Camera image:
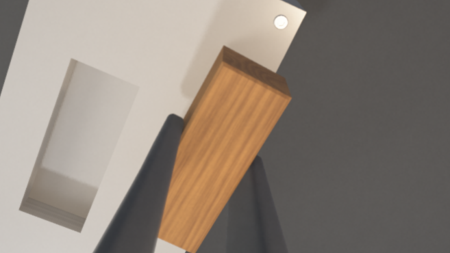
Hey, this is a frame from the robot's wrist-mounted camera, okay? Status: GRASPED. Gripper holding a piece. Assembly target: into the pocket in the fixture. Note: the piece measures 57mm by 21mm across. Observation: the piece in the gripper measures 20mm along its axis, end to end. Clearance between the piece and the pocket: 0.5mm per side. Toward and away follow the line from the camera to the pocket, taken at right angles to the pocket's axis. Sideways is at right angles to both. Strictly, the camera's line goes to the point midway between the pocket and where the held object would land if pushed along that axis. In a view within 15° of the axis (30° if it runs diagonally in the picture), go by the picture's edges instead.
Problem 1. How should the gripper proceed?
Roll the piece 4° anticlockwise, as seen from its back end. Shift the piece 37.4 mm to the left and 22.2 mm further from the camera. Then push it straight in.
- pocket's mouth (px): (76, 151)
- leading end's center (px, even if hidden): (210, 137)
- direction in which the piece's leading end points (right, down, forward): [0.00, -0.37, 0.93]
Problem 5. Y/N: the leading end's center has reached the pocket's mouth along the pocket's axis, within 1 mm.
yes
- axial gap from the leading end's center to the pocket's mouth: 0.2 mm
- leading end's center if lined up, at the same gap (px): (75, 151)
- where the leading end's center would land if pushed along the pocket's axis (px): (210, 137)
